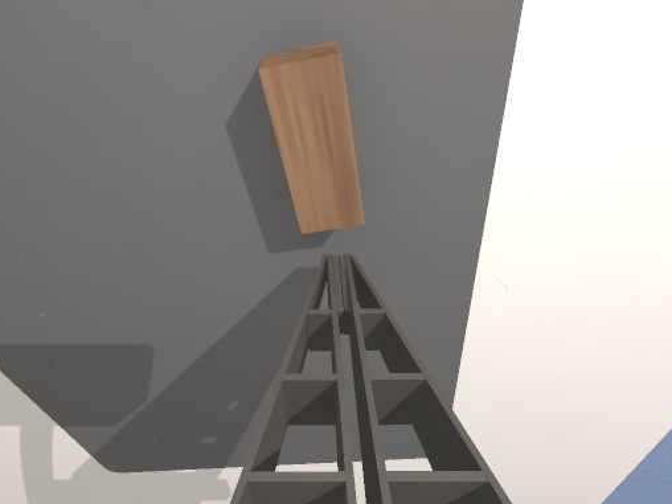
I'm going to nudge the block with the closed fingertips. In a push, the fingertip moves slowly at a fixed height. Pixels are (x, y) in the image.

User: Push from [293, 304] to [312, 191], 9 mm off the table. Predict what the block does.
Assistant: It slides along with almost no turn.
